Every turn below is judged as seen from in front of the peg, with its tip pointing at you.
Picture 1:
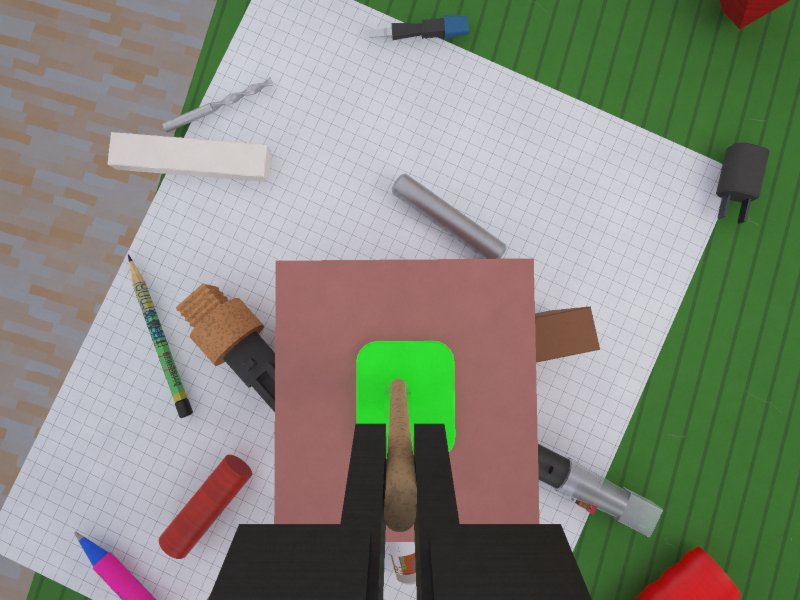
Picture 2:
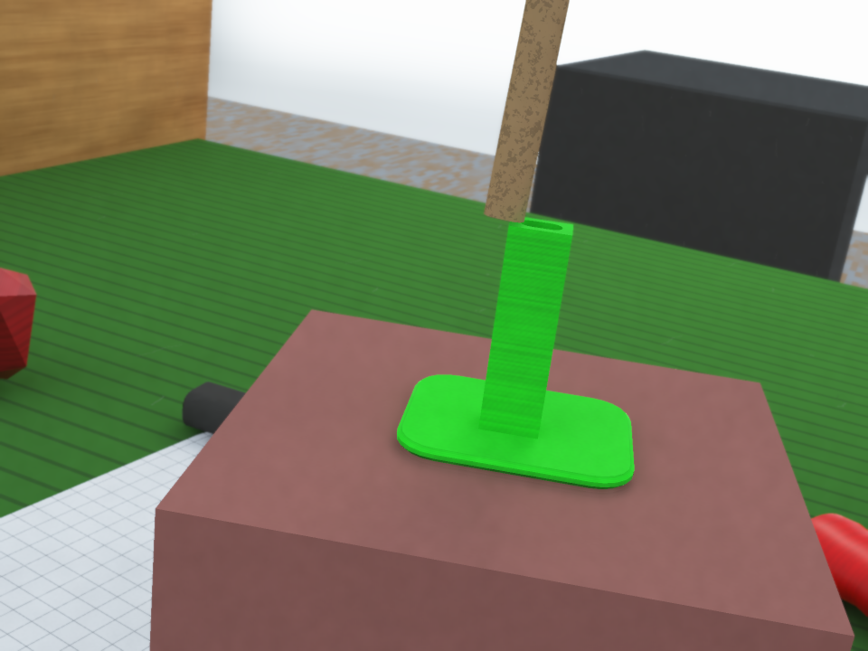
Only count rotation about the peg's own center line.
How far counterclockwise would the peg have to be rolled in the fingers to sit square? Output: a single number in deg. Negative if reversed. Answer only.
-4
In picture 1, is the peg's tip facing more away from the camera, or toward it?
away
